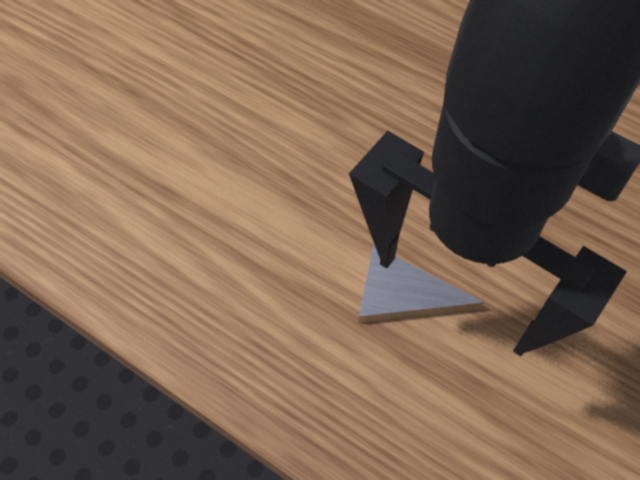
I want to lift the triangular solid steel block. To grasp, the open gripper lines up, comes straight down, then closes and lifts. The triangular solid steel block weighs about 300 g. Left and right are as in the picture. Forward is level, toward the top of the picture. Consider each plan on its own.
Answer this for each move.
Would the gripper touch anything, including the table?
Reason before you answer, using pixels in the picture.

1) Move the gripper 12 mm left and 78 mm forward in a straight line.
Path of the gripper's tip: [451, 303] to [424, 201]
Height above the table: 91 mm to 91 mm
Nothing is in the way.
Answer: No.

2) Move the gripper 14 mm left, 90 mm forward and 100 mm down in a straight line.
Path of the gripper's tip: [451, 303] to [405, 255]
Height above the table: 91 mm to -9 mm
After 106 mm, a finger hits the triangular solid steel block at [463, 302].
Answer: Yes.

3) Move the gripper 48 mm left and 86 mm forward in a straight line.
Path of the gripper's tip: [451, 303] to [372, 191]
Height above the table: 91 mm to 91 mm
Nothing is in the way.
Answer: No.

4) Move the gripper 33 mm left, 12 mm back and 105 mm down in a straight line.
Path of the gripper's tip: [451, 303] to [388, 376]
Height above the table: 91 mm to -14 mm
After 97 mm, a finger hits the table at [459, 406].
Answer: Yes.

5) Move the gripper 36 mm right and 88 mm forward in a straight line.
Path of the gripper's tip: [451, 303] to [492, 189]
Height above the table: 91 mm to 91 mm
Nothing is in the way.
Answer: No.
